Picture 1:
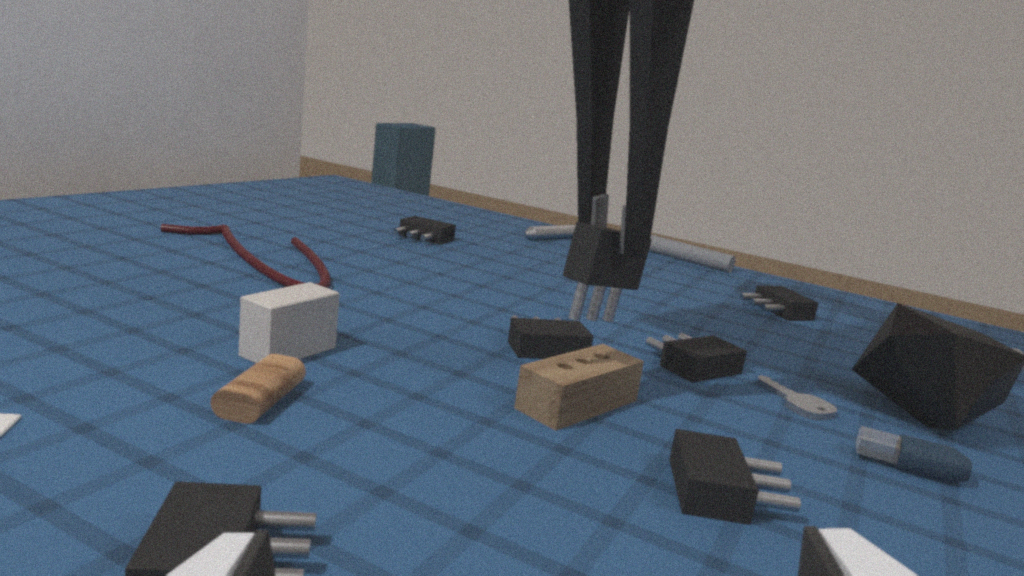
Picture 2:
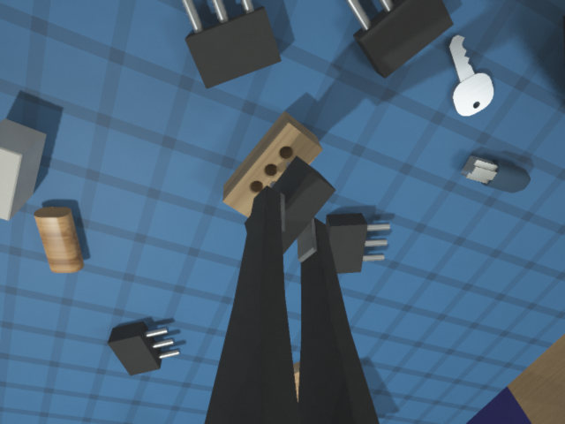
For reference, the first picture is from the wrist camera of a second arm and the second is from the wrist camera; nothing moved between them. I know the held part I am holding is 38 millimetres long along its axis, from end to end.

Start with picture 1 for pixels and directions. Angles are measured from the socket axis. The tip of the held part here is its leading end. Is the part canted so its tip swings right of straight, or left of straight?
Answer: Left
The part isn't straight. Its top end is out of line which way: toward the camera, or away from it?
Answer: away
